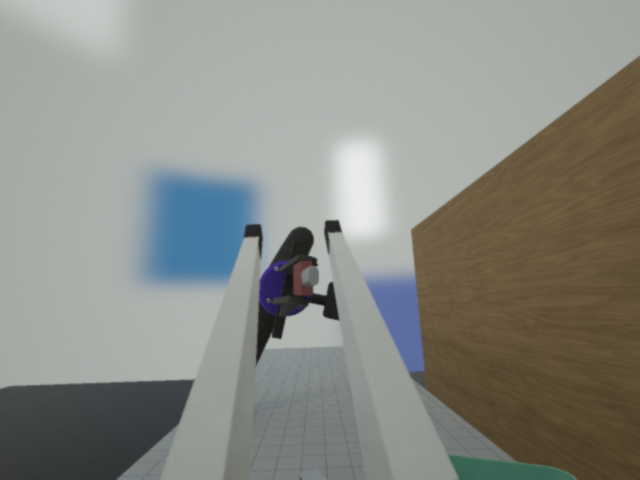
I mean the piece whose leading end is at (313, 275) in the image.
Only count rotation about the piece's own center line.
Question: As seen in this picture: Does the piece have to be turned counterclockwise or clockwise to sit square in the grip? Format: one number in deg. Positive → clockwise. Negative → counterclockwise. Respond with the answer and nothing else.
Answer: 13

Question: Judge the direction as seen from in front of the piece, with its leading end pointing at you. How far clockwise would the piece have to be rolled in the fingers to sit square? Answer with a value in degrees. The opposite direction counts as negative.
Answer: 13
